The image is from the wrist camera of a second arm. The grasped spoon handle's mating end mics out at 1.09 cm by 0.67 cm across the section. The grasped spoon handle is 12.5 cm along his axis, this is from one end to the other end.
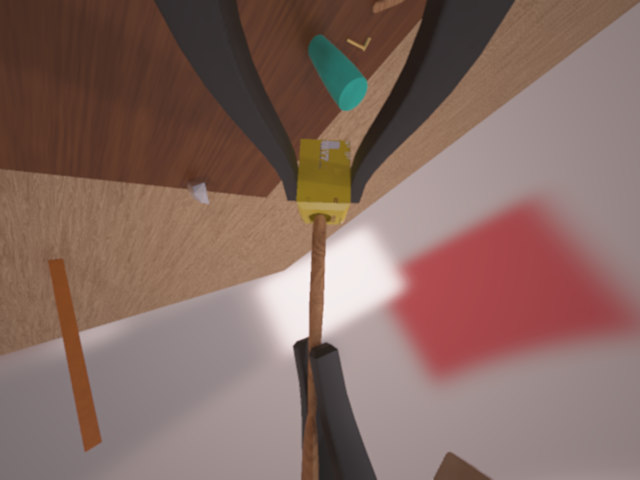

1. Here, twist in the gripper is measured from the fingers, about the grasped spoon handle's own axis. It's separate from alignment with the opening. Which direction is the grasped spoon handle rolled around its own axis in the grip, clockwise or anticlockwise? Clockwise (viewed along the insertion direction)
Anticlockwise

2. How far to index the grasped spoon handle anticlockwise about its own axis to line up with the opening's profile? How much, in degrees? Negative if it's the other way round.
6

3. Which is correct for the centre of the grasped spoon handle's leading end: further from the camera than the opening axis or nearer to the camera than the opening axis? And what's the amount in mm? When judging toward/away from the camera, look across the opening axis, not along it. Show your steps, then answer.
Leading end at [319, 217], opening at [320, 218]
Gap along the axis ≈ 0.5 mm
Pushed straight in, it lands at [319, 216]
Its miss has a component of 2.3 px nearer to the camera
Scale that way ≈ 0.65 px/mm
Offset = 2.3 / 0.65 = 3.5 mm
Final answer: 3.5 mm nearer

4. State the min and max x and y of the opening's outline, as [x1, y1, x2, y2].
[308, 213, 331, 223]

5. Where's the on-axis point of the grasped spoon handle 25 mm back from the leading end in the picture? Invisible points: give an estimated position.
[317, 265]

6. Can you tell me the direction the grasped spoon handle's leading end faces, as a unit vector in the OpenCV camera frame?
[0.04, -0.96, 0.28]

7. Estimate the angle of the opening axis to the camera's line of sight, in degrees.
71

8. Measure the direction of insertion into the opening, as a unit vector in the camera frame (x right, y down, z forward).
[0.04, -0.97, 0.23]

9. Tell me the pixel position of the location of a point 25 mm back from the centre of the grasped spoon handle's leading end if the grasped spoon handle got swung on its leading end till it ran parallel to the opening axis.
[317, 266]
